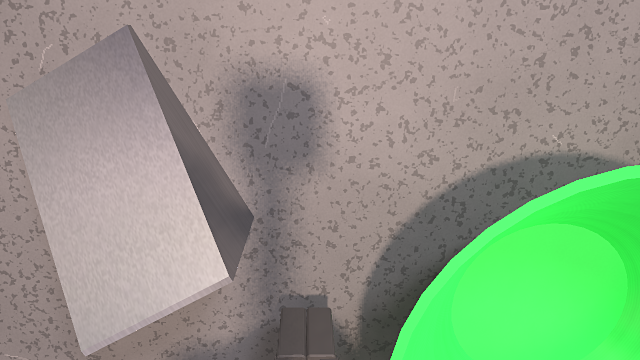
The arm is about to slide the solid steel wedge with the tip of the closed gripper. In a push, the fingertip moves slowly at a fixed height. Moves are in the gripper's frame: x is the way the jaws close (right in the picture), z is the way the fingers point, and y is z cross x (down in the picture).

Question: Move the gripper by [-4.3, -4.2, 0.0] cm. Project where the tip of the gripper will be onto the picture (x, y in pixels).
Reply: [187, 233]

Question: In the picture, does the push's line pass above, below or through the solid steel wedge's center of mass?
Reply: Through it

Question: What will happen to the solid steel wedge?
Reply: It slides along with almost no turn.
